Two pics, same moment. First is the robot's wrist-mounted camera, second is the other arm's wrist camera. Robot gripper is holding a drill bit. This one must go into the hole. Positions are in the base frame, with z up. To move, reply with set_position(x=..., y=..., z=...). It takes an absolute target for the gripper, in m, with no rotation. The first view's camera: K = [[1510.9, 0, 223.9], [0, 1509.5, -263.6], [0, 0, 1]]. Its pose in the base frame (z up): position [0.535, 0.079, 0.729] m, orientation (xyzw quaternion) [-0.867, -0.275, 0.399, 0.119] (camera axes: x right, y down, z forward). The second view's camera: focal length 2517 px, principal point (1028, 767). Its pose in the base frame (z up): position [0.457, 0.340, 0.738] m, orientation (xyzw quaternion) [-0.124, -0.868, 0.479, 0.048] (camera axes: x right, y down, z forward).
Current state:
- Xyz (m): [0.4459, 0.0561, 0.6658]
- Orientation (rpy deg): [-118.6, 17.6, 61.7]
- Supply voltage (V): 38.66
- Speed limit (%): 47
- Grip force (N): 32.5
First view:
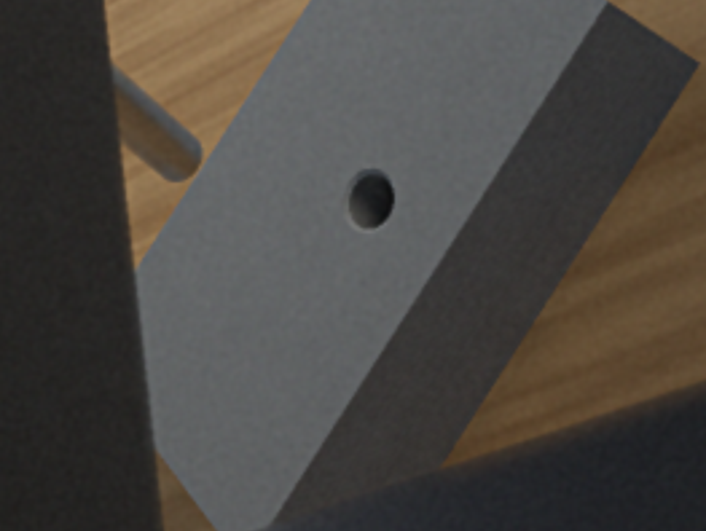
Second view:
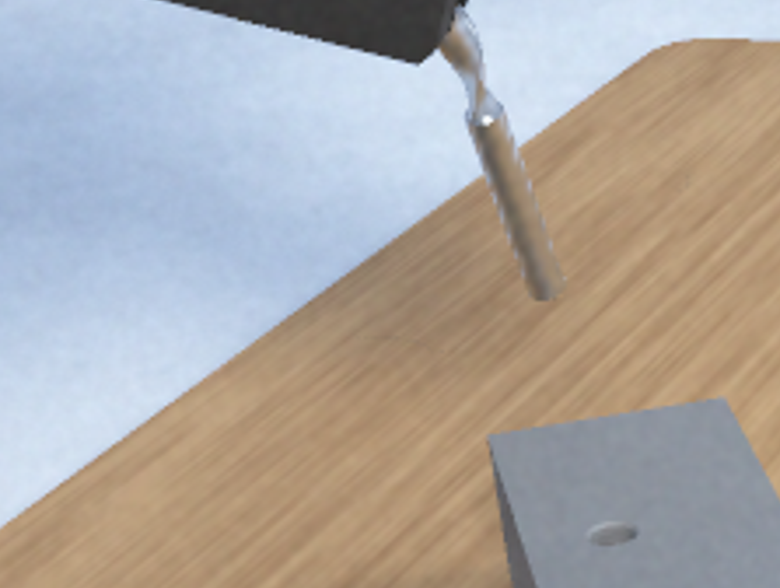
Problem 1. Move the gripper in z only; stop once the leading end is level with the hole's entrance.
set_position(x=0.4459, y=0.0561, z=0.6329)

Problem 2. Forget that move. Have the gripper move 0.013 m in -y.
set_position(x=0.4459, y=0.0431, z=0.6658)
